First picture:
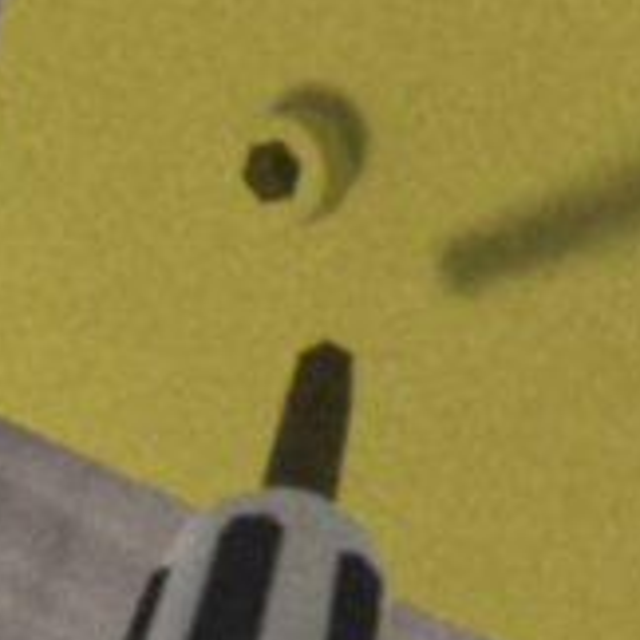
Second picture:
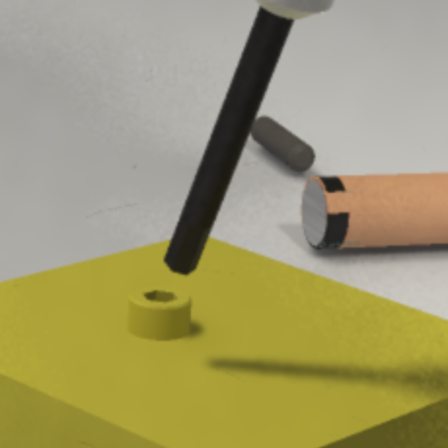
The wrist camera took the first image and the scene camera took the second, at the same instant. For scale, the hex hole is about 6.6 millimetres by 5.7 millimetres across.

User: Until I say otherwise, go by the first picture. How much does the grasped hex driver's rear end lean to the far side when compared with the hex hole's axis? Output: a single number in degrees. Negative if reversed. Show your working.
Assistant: Leading end at [326, 368]
50 mm back along its center line: [280, 576]
If it were straight, that would be at [36, 485]
The difference has a component of 185.5 px to the near side
At about 12.87 px/mm, that's 185.5 / 12.87 = 14.4 mm
Its rear end leans asin(14.4 / 50) = 17° that way, so its leading end points to the far side
Answer: -17
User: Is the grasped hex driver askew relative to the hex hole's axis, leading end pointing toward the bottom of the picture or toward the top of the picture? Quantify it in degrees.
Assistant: Up, 12 degrees
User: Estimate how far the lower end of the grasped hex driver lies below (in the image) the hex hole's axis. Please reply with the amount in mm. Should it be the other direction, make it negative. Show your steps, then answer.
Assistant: Leading end at [326, 368], hex hole at [271, 171]
Gap along the axis ≈ 12.2 mm
Pushed straight in, it lands at [378, 347]
Its miss has a component of 198.6 px toward the bottom of the picture
Scale that way ≈ 10.68 px/mm
Offset = 198.6 / 10.68 = 18.6 mm
Answer: 18.6
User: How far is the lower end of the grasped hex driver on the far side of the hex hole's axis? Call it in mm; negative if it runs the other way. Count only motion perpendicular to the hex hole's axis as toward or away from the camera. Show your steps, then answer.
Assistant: The first picture: leading end at [326, 368], hex hole at [271, 171]
The second picture: leading end at [178, 266], hex hole at [160, 296]
Let g be the gap along the axis, d the offset away from the first picture's camera, and s the offset downward in the first picture
s ≈ 18.6 mm
In the first picture it looks -1.5 mm out along the axis: 0.43 g + 0.9 d - 0.09 s = -1.5
In the second picture it looks 5.2 mm out along the axis: 0.94 g + 0.05 d - 0.33 s = 5.2
Solving: g = 12.4 mm, d = -5.7 mm
Answer: -5.7
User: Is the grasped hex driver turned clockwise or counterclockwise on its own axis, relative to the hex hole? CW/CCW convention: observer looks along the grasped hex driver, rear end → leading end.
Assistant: Counterclockwise
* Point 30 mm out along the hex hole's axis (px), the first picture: [119, 201]
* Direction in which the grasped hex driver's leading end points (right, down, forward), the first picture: [0.08, -0.21, 0.97]
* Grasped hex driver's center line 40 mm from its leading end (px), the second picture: [257, 63]
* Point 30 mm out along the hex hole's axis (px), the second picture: [170, 133]
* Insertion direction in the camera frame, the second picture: [-0.08, 0.93, 0.35]
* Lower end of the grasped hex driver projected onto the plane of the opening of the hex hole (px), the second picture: [174, 334]
